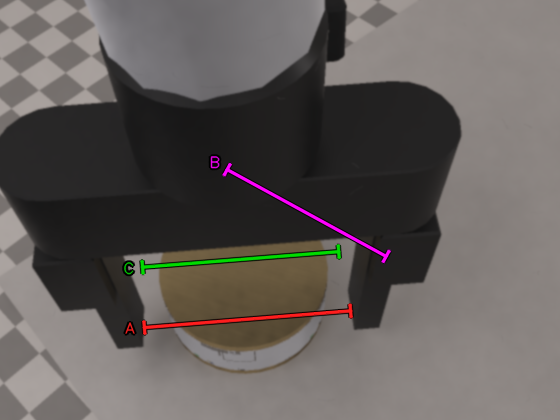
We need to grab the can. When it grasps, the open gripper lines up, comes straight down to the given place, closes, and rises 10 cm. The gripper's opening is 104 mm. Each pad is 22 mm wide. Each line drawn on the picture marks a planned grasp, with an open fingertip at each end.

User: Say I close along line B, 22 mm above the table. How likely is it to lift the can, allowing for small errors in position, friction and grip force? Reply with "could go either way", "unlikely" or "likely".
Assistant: unlikely
